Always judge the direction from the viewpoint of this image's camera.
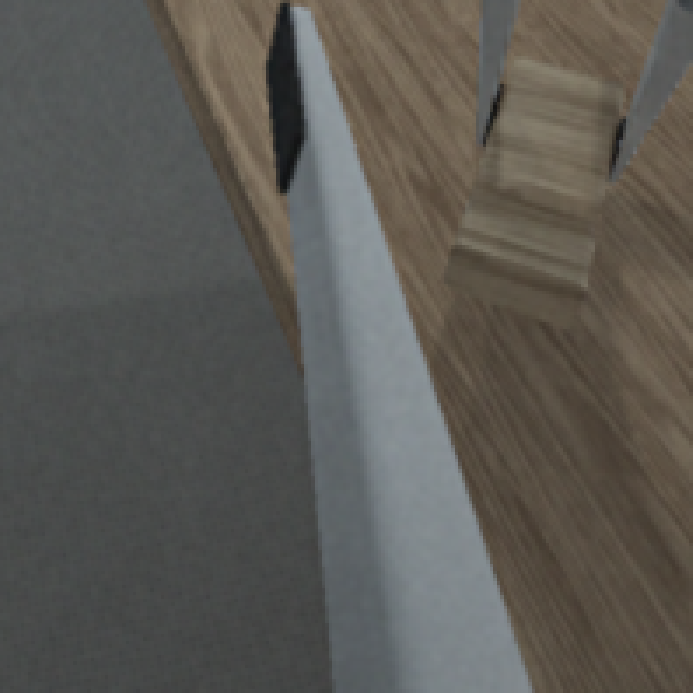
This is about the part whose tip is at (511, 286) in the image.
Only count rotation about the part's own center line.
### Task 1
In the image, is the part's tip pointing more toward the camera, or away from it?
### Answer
Toward
